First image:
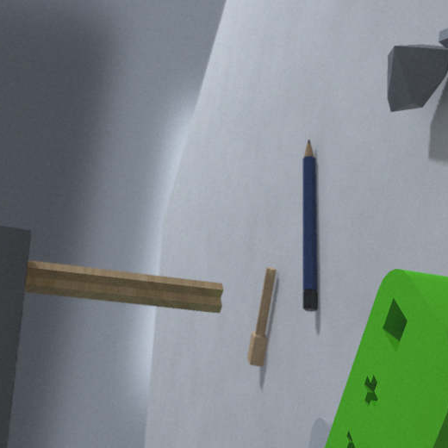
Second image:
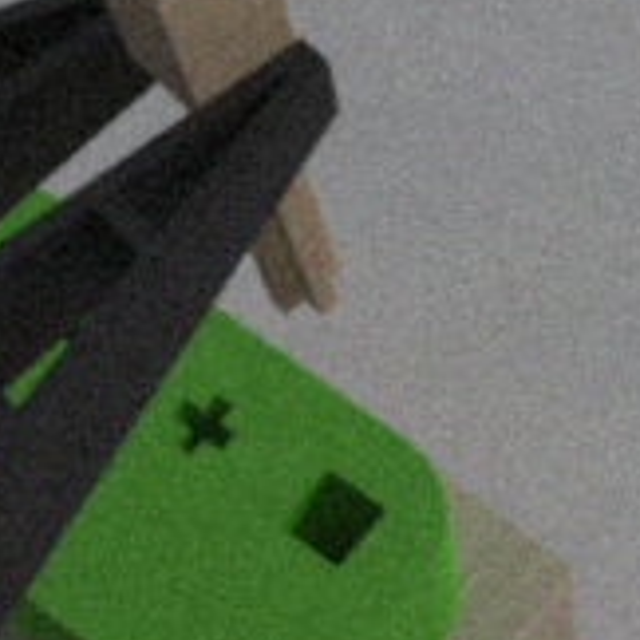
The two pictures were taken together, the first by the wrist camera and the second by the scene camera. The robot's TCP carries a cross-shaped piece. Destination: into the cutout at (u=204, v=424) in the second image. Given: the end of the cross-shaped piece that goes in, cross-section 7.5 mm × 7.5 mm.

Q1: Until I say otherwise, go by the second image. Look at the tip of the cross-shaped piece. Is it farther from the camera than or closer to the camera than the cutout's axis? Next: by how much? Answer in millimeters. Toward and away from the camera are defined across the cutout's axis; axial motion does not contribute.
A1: 7.6 mm closer

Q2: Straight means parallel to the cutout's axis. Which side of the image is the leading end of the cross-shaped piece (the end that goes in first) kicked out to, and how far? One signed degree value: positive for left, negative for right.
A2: -3°

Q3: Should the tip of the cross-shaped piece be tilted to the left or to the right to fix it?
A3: The tip should be tilted to the left.

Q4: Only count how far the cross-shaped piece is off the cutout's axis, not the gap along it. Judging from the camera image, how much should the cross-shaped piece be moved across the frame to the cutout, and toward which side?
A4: 14.7 mm toward the left

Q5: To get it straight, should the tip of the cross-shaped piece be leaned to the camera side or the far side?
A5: Lean it 4° to the camera side.

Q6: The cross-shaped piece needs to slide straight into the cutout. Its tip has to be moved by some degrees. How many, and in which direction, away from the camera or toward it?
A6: 4 degrees, toward the camera.

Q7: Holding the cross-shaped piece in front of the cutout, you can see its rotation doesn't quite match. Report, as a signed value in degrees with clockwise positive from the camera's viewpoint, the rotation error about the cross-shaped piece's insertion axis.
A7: +9 degrees

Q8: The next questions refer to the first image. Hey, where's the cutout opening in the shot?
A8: (370, 391)

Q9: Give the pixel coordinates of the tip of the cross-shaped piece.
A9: (218, 298)

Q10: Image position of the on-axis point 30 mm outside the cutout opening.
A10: (250, 375)

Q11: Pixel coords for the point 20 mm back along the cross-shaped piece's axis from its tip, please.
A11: (137, 288)

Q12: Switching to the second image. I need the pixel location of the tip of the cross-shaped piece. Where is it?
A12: (305, 285)

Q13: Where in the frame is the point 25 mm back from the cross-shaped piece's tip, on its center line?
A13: (266, 185)

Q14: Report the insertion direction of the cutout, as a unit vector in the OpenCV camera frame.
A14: [-0.02, 0.51, 0.86]

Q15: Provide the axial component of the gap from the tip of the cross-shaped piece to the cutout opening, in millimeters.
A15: 40.2

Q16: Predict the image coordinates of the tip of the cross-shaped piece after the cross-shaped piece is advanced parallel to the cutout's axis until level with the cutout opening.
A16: (344, 444)

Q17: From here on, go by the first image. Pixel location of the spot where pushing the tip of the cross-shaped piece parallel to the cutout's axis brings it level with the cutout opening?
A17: (377, 321)

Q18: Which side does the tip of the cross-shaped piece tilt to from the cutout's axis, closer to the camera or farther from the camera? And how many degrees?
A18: 5° farther

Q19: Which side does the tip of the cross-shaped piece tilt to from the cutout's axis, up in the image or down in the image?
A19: up
